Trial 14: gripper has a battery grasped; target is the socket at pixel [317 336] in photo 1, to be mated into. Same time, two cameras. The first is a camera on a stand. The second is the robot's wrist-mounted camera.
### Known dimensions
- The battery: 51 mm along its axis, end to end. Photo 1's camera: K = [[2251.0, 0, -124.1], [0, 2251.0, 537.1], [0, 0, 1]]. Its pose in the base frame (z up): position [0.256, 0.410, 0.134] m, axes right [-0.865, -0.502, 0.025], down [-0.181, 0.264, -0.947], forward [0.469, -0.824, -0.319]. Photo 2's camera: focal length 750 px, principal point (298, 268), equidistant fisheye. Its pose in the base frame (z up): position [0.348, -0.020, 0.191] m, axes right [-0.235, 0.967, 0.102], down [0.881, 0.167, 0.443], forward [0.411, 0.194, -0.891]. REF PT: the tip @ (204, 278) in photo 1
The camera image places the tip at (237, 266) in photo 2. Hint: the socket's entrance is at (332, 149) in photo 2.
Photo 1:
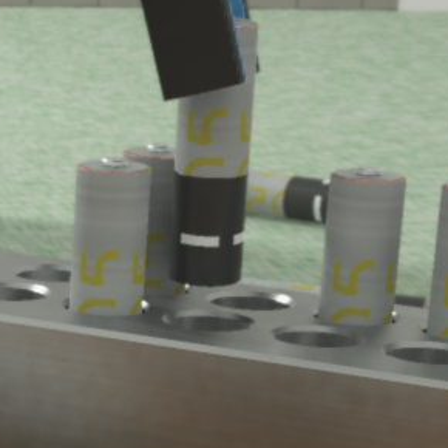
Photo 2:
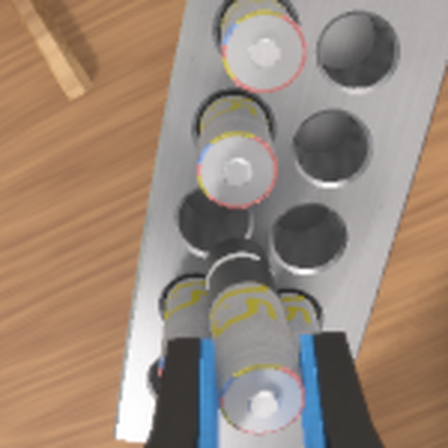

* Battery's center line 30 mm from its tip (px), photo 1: (214, 127)
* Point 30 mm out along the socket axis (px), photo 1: (331, 175)
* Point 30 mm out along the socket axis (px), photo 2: (356, 199)
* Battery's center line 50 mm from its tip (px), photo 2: (263, 401)
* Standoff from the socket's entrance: 4.6 mm
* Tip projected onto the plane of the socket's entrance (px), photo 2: (236, 257)
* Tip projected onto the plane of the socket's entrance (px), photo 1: (202, 301)

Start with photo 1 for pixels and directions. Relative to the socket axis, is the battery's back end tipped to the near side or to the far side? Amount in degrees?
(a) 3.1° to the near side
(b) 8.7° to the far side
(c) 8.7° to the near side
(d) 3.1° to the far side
a

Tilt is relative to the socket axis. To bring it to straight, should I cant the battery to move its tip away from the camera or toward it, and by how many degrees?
Tip toward the camera, 3.1°

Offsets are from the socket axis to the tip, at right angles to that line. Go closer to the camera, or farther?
Closer.

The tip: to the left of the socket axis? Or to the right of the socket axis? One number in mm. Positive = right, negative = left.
-22.2

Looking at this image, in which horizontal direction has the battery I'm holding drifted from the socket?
To the left.
